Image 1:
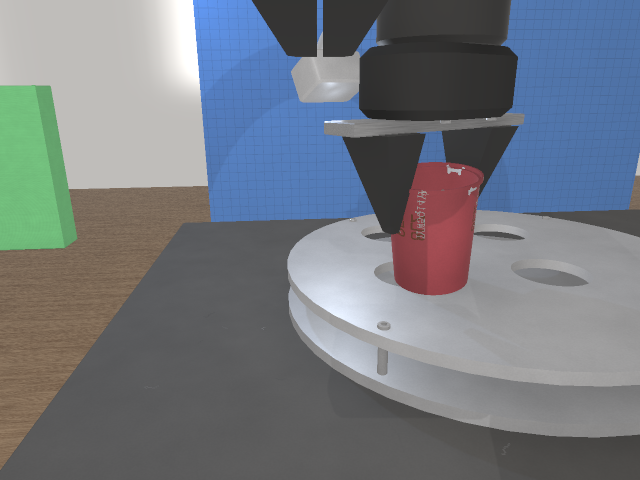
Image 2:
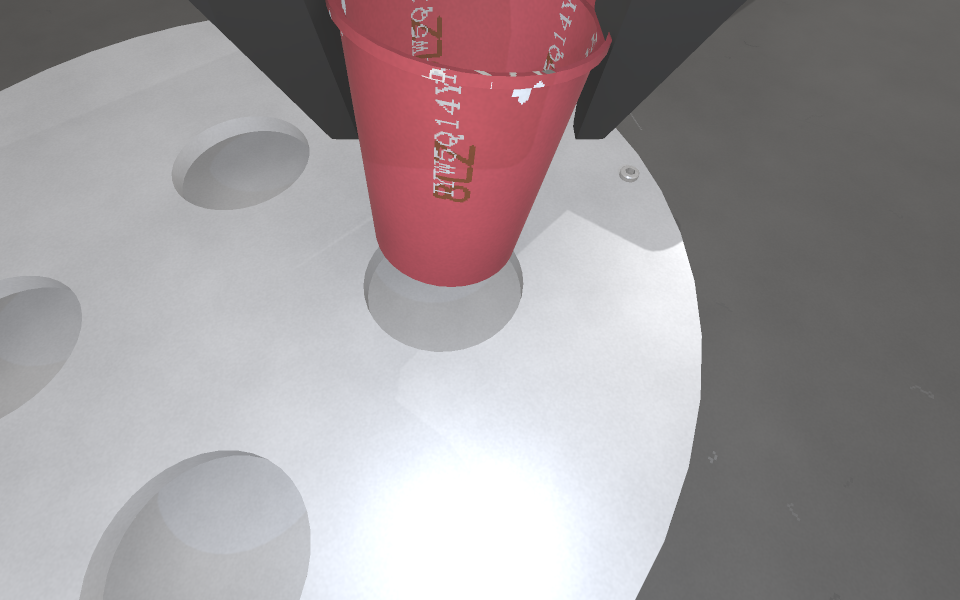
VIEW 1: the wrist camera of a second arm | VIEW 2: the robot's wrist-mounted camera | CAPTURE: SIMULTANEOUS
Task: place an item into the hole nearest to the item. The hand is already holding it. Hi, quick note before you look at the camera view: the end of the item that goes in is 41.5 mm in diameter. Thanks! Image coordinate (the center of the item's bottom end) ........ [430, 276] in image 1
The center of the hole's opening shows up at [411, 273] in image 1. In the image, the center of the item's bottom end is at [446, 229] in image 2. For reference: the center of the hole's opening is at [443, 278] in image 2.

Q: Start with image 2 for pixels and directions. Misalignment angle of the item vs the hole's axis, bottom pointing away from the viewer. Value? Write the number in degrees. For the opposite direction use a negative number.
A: -2
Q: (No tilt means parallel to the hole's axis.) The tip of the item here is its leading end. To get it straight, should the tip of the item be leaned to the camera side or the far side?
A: Lean it 2° to the far side.
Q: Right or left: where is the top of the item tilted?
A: right
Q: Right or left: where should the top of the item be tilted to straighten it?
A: left
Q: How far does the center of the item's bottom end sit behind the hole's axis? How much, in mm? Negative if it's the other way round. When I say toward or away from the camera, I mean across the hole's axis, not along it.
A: 15
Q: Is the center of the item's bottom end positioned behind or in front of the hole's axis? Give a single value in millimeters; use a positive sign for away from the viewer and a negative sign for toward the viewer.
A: 15
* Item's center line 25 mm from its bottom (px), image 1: [431, 237]
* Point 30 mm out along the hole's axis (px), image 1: [414, 226]
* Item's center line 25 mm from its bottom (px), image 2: [454, 161]
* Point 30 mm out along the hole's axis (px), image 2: [437, 205]
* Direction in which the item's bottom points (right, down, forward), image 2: [-0.12, 0.53, 0.84]
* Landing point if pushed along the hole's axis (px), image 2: [446, 236]
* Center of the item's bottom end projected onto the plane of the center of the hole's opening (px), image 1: [430, 281]
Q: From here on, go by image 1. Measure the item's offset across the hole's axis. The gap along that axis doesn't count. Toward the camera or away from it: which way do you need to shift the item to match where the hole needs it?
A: Away
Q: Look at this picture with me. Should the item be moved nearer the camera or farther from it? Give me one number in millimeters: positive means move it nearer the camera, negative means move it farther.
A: -11 mm
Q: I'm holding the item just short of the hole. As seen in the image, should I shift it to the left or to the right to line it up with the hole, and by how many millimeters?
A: To the left, 11 mm
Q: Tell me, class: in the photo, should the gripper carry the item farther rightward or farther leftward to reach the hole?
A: It should carry it farther leftward.
